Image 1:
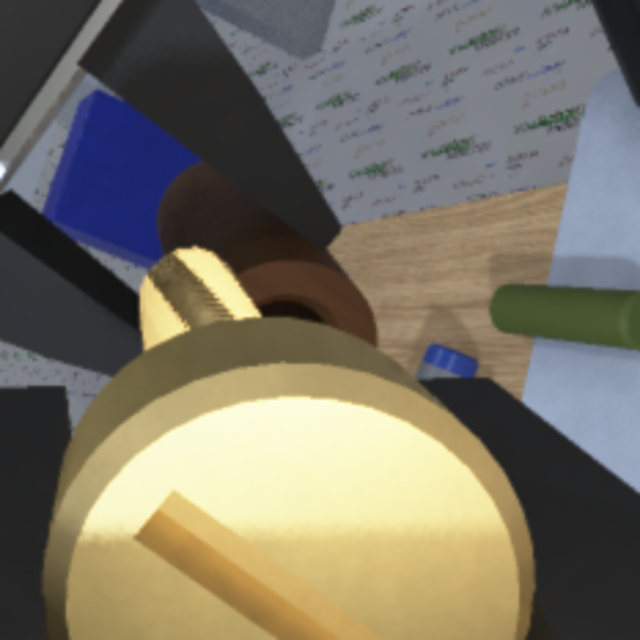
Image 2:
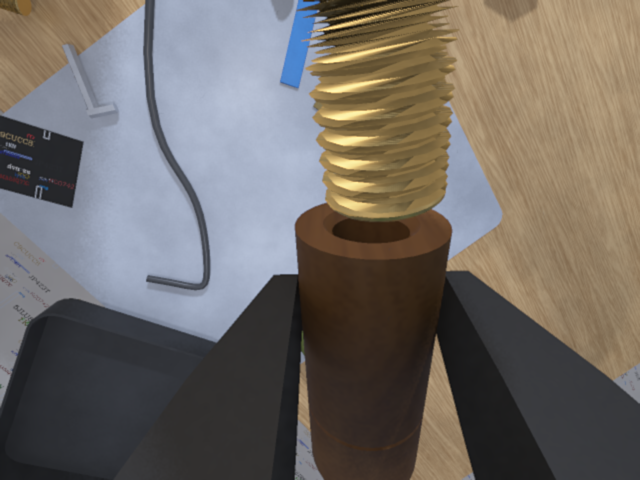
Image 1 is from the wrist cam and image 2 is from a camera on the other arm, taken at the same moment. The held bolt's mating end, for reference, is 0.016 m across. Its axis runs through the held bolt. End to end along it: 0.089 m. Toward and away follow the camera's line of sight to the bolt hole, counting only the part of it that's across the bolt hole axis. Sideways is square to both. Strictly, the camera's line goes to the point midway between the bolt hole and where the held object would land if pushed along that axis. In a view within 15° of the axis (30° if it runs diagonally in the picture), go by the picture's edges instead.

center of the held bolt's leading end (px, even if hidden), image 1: (189, 296)
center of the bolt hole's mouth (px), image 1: (282, 348)
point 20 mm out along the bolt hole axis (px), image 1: (308, 402)
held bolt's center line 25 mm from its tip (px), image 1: (202, 337)
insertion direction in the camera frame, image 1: [0.00, -0.37, 0.93]
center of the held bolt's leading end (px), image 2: (384, 193)
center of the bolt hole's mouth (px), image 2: (370, 221)
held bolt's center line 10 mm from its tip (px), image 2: (380, 116)
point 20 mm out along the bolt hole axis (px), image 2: (374, 127)
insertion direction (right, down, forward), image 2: [0.04, 0.90, 0.44]
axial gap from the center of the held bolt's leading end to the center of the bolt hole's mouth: 15 mm
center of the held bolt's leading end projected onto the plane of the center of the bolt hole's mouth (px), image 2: (379, 285)
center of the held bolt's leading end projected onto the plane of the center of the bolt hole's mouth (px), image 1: (180, 264)

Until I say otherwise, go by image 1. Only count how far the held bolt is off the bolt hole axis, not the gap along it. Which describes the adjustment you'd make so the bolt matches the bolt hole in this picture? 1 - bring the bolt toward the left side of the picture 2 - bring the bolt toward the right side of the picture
2

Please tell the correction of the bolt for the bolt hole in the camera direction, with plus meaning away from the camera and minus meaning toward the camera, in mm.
+22 mm

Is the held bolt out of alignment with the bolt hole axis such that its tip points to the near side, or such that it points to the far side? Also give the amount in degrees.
far side, 10°

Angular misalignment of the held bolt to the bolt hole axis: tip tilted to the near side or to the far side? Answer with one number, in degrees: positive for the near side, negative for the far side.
-10
